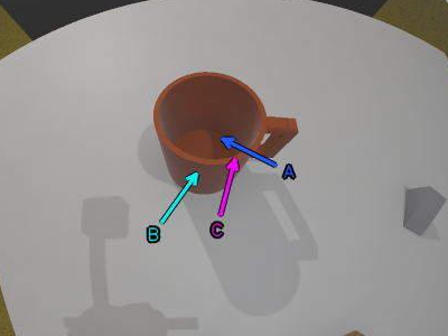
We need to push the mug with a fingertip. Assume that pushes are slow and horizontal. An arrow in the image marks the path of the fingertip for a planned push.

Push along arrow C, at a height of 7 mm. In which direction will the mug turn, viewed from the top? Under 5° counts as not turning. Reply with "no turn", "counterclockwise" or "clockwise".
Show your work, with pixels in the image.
The push goes from (220, 214) to (234, 160).
In the image, it goes mostly up.
The center of mass is at (213, 143). Projected to the push's height, it's at (210, 157).
The push's line passes right of the center of mass.
Pushing up, right of the center of mass, turns it counterclockwise.
Answer: counterclockwise
